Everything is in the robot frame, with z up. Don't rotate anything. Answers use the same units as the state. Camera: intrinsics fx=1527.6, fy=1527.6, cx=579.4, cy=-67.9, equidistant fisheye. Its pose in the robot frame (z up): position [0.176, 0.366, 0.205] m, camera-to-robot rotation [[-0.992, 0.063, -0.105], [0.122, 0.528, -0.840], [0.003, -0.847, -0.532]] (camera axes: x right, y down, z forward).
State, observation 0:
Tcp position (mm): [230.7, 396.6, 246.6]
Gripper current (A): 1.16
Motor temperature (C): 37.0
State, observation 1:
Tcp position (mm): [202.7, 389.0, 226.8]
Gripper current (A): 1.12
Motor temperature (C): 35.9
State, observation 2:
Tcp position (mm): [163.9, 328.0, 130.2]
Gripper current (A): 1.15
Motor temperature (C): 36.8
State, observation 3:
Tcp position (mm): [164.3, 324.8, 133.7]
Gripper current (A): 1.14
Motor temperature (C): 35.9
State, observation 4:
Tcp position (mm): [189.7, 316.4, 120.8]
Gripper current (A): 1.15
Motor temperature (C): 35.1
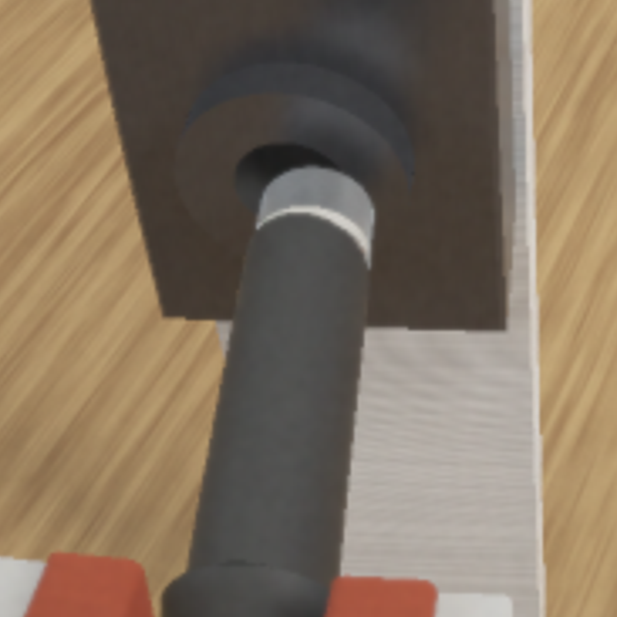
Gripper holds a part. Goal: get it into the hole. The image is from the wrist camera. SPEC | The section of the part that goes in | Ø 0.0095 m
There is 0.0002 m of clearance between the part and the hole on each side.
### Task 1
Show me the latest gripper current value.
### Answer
1.15 A
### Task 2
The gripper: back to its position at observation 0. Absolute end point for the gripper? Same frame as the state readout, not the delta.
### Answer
[230.7, 396.6, 246.6]
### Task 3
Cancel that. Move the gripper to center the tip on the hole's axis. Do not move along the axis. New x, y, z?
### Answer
[192.5, 316.0, 120.6]
